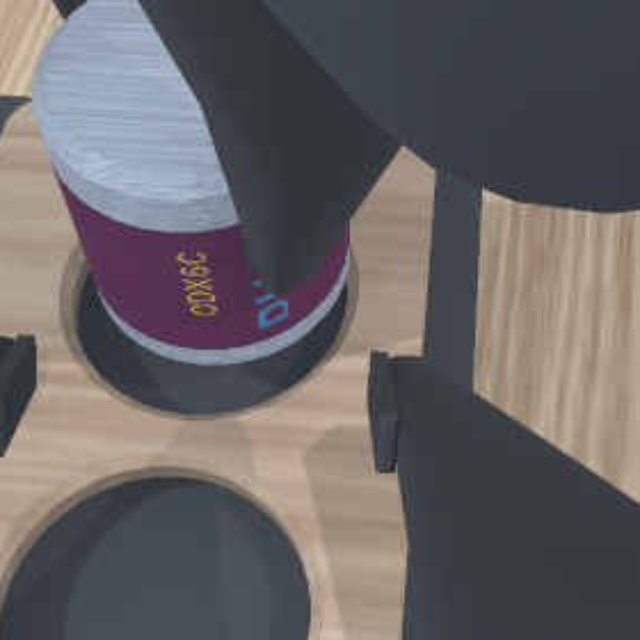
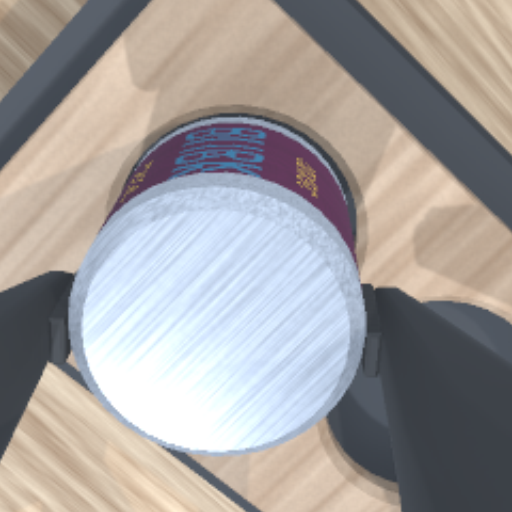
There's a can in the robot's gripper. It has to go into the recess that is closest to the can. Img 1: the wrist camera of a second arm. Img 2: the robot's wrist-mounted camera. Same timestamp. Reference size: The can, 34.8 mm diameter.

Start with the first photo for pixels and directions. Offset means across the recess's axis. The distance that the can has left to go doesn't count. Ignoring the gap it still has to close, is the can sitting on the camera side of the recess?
No

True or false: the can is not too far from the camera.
False

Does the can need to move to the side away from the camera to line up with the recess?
No

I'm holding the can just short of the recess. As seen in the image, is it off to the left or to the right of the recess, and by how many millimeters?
To the right, 2.7 mm

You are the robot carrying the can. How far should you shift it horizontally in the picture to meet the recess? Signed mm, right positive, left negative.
-2.7 mm

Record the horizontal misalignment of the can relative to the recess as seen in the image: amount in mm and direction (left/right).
2.7 mm right
